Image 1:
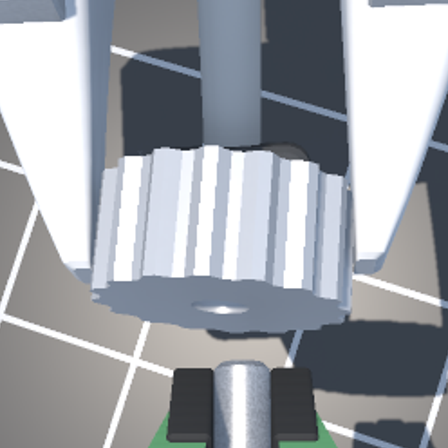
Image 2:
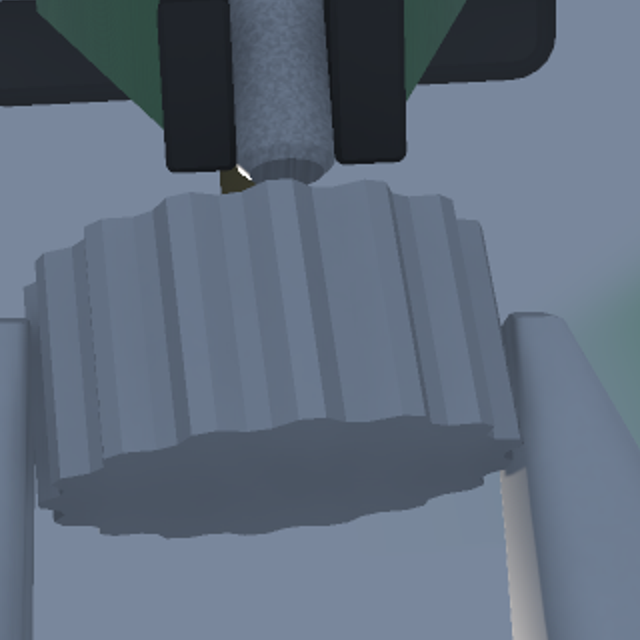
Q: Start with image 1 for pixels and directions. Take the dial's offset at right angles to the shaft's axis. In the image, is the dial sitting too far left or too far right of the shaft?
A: Left
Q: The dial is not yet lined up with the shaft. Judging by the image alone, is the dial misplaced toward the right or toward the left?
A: Toward the left
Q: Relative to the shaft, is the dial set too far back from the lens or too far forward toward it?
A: Too far forward toward the lens, 2.0 mm.
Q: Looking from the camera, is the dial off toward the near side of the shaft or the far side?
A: Near side
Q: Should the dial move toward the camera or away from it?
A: away
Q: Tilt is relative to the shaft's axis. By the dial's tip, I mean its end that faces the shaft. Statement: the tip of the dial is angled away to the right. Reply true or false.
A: false
